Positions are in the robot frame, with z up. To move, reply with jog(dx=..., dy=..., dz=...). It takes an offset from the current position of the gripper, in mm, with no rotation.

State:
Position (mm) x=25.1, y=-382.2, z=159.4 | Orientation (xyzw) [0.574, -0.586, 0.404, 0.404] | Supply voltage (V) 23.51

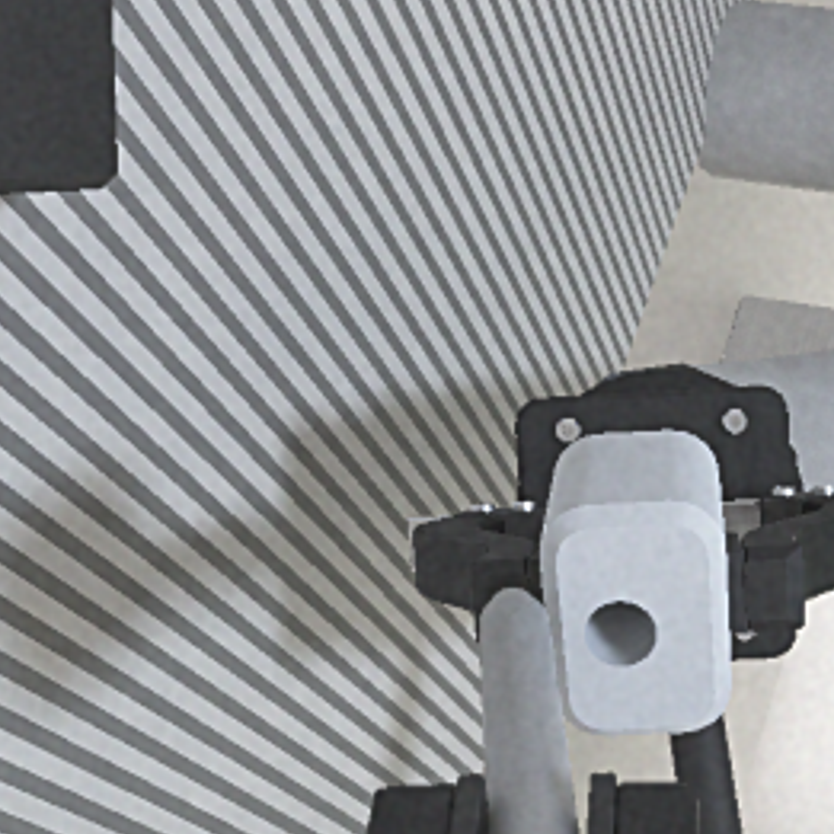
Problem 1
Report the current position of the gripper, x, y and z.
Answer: x=25.1, y=-382.2, z=159.4
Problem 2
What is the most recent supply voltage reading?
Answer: 23.51 V
